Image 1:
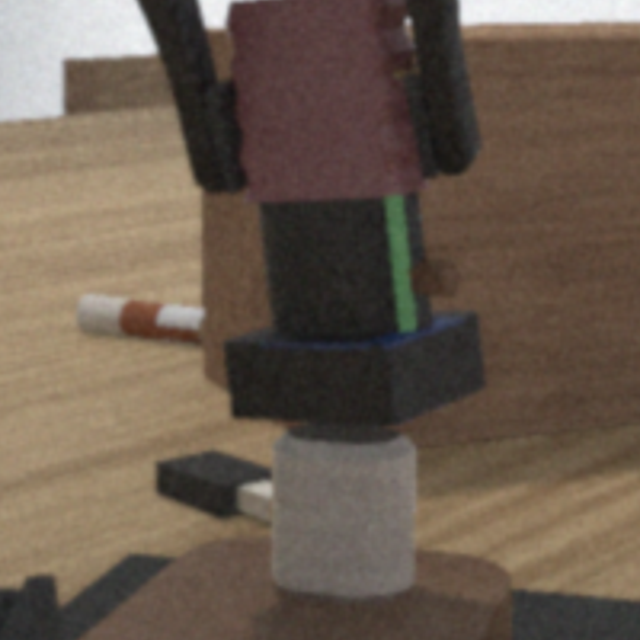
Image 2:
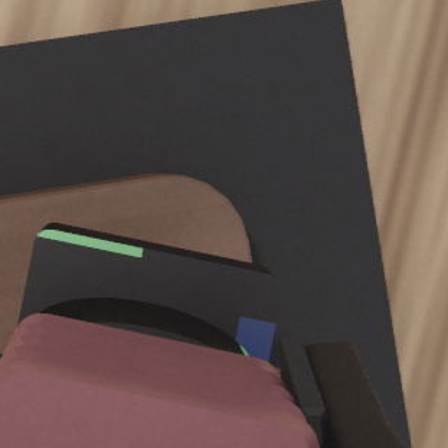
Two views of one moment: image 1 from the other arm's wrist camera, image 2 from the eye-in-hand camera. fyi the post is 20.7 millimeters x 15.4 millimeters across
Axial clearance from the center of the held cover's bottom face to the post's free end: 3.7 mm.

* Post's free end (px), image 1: (343, 433)
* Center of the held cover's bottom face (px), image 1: (359, 403)
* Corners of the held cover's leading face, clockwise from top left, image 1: (225, 419), (327, 382), (491, 387), (395, 427)
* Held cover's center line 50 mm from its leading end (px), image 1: (320, 57)
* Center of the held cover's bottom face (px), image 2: (139, 338)
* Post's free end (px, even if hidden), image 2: (129, 361)
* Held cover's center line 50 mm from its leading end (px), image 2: (144, 431)
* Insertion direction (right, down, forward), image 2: [-0.05, 0.04, 1.00]
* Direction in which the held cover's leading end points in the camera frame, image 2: [0.06, 0.03, 1.00]
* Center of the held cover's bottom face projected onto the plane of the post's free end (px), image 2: (135, 334)
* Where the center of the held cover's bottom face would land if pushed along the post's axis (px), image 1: (359, 428)

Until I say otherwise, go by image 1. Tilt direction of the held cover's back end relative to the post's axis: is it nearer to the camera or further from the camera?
Further

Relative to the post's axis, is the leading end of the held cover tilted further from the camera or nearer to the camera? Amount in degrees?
Nearer, 2 deg

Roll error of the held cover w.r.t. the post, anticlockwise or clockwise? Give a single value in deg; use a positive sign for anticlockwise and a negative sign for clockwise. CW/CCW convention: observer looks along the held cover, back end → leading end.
-20

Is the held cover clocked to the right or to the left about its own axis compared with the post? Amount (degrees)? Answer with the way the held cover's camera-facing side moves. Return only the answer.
Left, 20 deg

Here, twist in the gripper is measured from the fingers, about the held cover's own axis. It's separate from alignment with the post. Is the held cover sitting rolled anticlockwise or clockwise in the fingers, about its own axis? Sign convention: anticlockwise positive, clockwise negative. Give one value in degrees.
-15

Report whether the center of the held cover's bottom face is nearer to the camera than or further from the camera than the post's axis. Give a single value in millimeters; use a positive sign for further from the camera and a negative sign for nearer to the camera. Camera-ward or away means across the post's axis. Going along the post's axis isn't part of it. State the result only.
+2.8

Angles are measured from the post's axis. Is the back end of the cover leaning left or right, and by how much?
Left, 6°

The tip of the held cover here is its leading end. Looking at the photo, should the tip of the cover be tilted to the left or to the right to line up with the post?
To the left.
